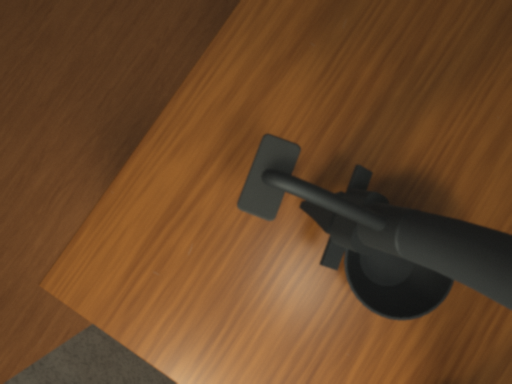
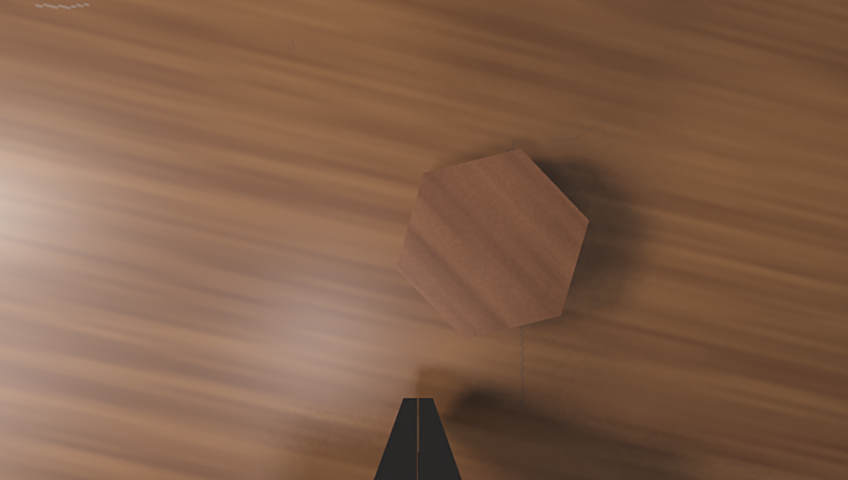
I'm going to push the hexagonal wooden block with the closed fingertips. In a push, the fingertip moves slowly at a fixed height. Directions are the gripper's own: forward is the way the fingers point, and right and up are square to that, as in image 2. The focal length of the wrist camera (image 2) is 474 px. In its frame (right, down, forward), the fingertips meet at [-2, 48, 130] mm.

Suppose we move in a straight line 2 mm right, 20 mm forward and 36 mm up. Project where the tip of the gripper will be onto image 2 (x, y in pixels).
[424, 266]

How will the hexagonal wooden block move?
It slides, and turns clockwise by about 25° (seen from above).

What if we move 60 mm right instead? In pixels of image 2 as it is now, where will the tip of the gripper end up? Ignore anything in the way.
[635, 414]
